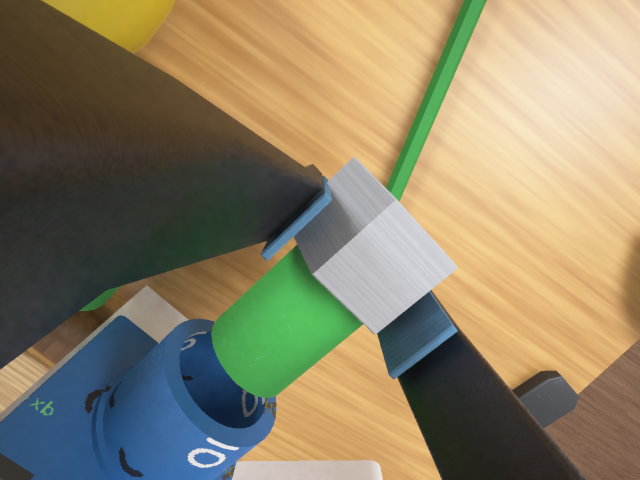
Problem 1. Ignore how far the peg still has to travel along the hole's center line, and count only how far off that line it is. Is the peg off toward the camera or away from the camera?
away from the camera
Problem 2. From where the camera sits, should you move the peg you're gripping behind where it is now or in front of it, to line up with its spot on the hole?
In front
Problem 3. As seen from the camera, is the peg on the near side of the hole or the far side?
far
